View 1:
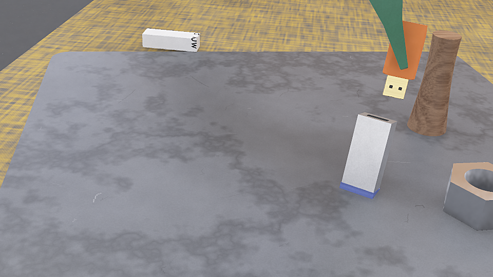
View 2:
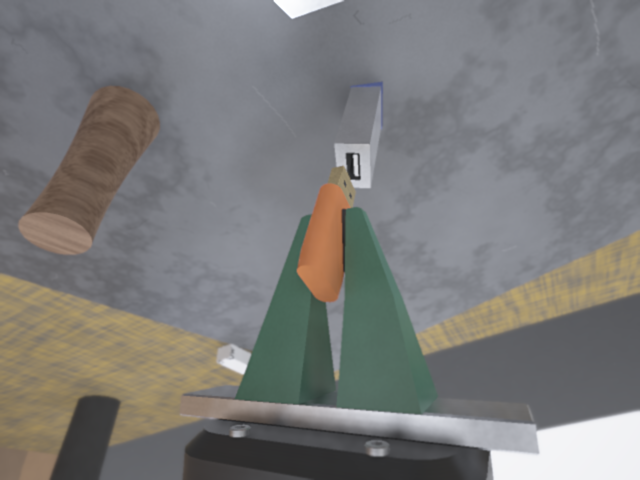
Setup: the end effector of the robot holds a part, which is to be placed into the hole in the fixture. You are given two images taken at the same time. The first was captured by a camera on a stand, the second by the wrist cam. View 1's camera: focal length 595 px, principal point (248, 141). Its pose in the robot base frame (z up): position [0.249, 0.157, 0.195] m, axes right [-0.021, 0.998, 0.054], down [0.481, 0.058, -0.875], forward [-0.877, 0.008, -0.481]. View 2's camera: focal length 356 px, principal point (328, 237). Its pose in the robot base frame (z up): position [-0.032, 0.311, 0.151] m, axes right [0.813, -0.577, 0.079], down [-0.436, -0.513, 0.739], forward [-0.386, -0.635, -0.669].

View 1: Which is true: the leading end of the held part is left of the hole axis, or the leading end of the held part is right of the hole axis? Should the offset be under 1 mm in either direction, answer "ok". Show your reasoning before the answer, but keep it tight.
Tip at (392, 96), hole at (377, 117)
Gap along the axis ≈ 14.2 mm
Pushed straight in, it lands at (386, 120)
Its miss has a component of 9.4 px right
Scale that way ≈ 1.75 px/mm
Offset = 9.4 / 1.75 = 5.4 mm
So: right

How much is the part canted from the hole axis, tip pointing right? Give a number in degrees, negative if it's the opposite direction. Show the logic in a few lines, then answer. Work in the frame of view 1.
Tip at (392, 96)
30 mm back along its center line: (406, 45)
If it were straight, that would be at (406, 45)
The difference has a component of 0.0 px left
At about 1.82 px/mm, that's 0.0 / 1.82 = 0.0 mm
Its rear end leans asin(0.0 / 30) = 0° that way
So: 0

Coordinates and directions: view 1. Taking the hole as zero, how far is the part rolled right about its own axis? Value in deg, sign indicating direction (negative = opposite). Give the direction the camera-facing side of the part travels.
17
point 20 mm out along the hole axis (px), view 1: (386, 84)
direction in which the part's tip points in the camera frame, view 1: [-0.19, 0.95, 0.26]
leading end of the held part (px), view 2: (344, 180)
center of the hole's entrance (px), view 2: (353, 166)
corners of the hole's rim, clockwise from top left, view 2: (345, 152), (359, 152), (360, 180), (347, 179)
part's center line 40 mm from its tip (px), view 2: (320, 275)
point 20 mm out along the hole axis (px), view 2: (344, 203)
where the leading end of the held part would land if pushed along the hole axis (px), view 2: (350, 155)
